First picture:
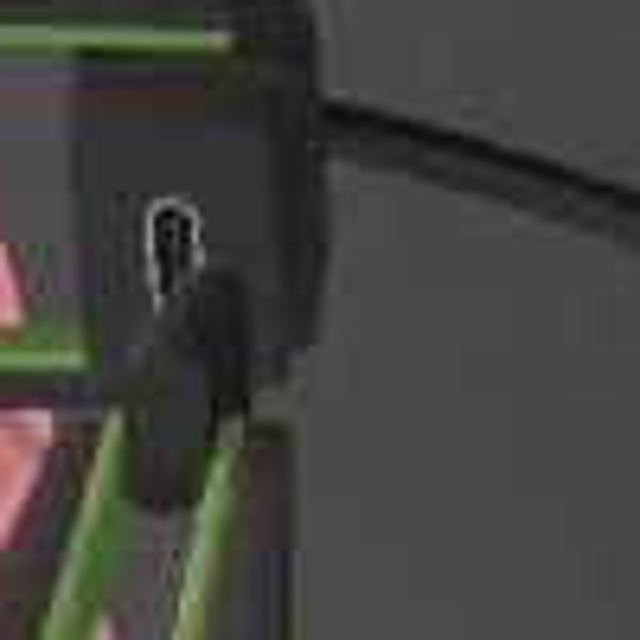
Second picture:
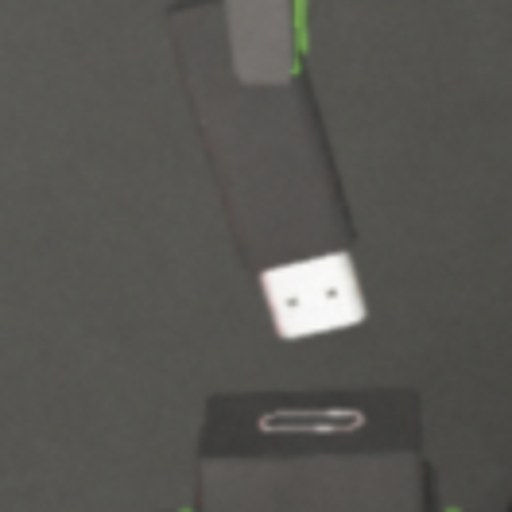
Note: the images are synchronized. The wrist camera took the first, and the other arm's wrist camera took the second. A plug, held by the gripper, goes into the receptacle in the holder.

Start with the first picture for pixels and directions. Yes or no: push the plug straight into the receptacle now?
No. Swing the plug's rear end 4° right and 13° away from the camera, pivoting on its leading end. Turn it 3° counterclockwise, as seen from its rear end. Shift the plug 4.3 mm left. Then push it straight in.
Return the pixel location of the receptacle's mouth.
x=175, y=262
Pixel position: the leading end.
x=226, y=326
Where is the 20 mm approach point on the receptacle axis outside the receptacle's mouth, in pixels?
x=138, y=391
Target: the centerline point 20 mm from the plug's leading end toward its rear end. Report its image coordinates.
x=188, y=392
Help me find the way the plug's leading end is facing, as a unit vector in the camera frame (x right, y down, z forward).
[0.02, -0.18, 0.98]
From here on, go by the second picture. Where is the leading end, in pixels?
x=323, y=325
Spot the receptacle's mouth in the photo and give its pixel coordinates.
x=311, y=421
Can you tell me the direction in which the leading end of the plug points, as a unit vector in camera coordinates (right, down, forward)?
[0.23, 0.86, 0.46]
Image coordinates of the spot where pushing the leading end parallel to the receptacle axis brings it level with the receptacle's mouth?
x=327, y=401
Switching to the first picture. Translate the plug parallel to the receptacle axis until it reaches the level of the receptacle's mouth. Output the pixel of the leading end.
x=237, y=279
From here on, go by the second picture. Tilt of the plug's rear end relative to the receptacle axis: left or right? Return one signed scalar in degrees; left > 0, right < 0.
13
